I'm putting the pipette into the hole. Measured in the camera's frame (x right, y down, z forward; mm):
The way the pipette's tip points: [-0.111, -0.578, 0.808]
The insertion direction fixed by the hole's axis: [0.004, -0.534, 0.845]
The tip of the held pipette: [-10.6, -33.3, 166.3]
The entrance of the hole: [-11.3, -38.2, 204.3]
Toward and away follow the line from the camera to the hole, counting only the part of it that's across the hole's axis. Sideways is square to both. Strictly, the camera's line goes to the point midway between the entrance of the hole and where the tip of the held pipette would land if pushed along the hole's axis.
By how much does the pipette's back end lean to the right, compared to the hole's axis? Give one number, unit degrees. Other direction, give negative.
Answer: 7
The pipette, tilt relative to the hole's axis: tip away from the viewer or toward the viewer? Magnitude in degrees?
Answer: Toward, 2°
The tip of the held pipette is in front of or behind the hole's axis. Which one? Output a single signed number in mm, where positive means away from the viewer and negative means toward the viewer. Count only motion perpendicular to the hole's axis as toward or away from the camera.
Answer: -16
